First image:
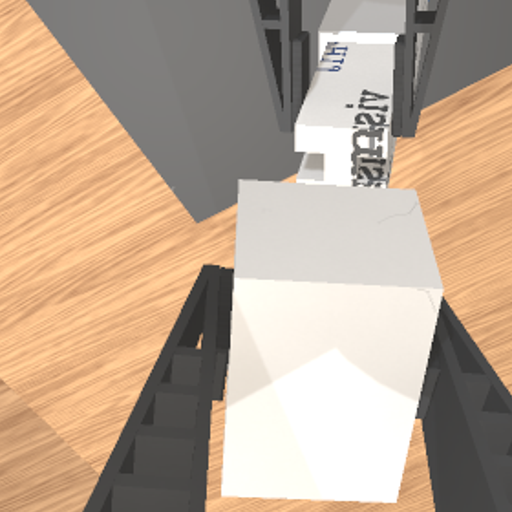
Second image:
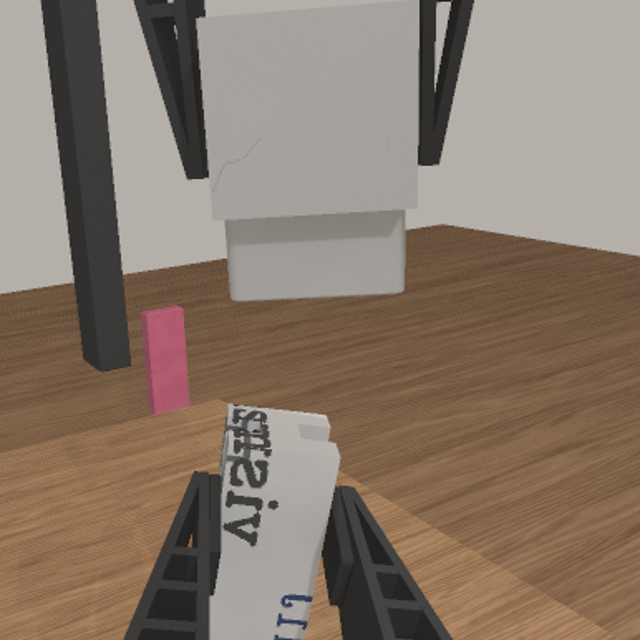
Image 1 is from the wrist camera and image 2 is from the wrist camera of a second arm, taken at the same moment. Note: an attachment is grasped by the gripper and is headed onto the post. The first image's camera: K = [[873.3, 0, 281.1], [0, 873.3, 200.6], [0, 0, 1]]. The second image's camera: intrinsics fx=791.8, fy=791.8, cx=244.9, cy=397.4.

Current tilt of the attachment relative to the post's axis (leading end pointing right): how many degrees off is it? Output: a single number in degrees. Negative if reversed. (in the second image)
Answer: 12
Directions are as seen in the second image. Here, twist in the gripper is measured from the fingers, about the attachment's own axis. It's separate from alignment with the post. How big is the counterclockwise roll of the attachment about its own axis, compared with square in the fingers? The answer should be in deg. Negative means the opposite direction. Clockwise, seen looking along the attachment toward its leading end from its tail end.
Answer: 3
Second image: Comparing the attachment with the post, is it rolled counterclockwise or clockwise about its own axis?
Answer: Clockwise
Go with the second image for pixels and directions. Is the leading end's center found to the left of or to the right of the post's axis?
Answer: Right
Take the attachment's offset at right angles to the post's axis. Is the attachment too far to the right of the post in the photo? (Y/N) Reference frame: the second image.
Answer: Y
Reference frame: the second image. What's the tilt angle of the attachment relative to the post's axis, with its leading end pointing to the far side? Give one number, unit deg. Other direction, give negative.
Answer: 2
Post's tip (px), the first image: (340, 168)
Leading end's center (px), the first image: (310, 246)
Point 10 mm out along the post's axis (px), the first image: (334, 191)
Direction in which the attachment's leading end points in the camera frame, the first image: [-0.02, -0.53, 0.85]
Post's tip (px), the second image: (280, 428)
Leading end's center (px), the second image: (316, 278)
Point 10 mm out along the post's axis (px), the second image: (288, 381)
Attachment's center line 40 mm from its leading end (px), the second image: (307, 40)
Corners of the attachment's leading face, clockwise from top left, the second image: (242, 266), (389, 258), (406, 293), (229, 302)
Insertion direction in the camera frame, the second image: [-0.14, 0.93, 0.35]
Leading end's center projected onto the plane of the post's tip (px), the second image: (290, 428)
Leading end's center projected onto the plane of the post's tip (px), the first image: (332, 171)
